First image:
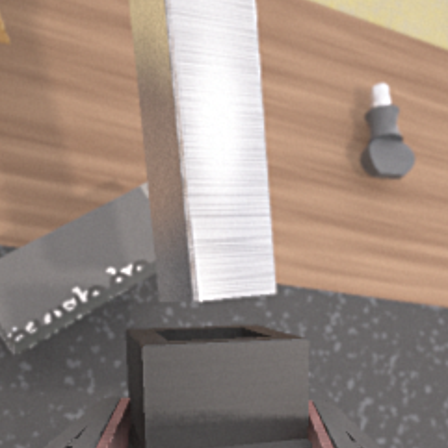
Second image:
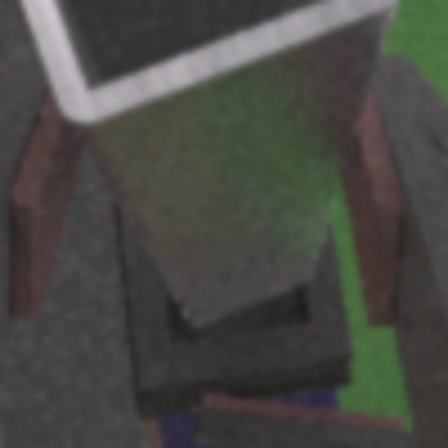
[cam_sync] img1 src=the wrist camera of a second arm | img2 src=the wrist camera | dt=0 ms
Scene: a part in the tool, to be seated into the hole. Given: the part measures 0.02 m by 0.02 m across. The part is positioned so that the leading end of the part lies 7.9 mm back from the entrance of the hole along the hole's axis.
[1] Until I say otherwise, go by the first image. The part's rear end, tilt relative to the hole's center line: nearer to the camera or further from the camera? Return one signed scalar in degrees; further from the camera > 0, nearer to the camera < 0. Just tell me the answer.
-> +1
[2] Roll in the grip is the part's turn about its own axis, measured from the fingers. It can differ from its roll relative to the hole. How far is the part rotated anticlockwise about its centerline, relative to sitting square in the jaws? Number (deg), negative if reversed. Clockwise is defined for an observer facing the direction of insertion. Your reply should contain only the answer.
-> +23
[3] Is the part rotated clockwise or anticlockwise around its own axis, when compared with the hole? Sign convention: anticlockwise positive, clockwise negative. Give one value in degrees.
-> +13
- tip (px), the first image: (216, 297)
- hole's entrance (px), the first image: (209, 333)
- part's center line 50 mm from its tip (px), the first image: (195, 59)
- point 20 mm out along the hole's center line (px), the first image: (207, 241)
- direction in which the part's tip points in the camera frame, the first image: [0.08, 0.99, 0.14]
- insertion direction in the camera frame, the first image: [0.01, 0.99, 0.16]
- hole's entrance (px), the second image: (231, 263)
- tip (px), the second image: (229, 241)
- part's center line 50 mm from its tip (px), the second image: (221, 183)
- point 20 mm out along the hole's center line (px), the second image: (233, 236)
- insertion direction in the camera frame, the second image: [-0.04, 0.41, 0.91]
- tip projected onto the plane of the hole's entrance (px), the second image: (229, 251)
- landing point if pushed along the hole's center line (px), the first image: (216, 333)
